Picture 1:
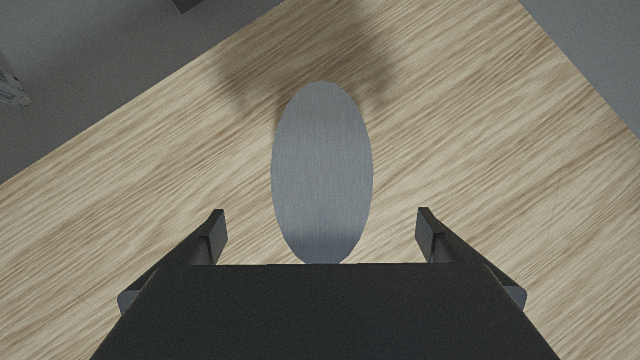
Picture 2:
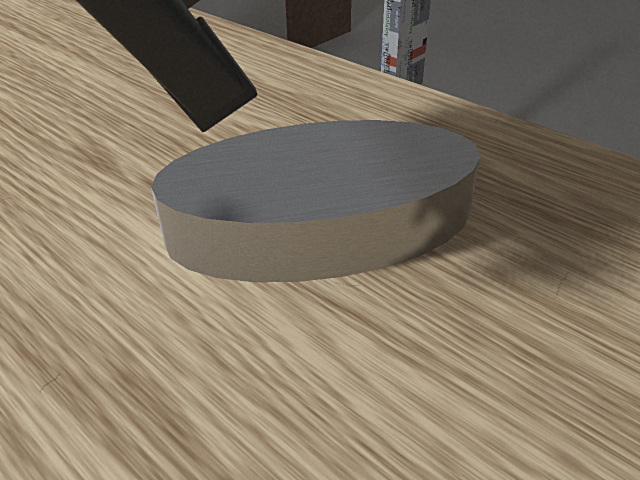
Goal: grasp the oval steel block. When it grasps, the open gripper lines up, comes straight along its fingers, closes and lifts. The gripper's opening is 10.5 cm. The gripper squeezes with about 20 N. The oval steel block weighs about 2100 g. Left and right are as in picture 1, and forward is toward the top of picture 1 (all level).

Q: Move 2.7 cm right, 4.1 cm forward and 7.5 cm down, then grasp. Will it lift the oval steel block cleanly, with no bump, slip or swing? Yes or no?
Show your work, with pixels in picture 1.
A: Open fingertips: (290, 172) and (420, 170)
Their height above the table: 1.3 cm
Way in: a finger hits the oval steel block at (286, 196).
Answer: No

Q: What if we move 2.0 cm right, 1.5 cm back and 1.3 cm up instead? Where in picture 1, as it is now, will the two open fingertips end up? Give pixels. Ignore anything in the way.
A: (256, 255) and (463, 253)

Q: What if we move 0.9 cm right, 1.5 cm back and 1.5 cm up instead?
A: (233, 255) and (443, 253)
